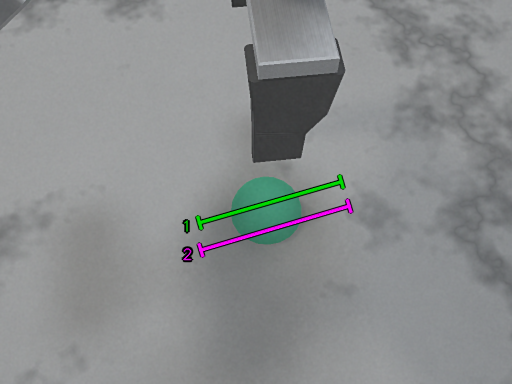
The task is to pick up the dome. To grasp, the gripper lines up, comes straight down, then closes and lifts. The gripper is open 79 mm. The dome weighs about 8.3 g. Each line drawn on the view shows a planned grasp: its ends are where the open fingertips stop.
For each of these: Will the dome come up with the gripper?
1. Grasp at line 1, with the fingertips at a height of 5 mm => Yes
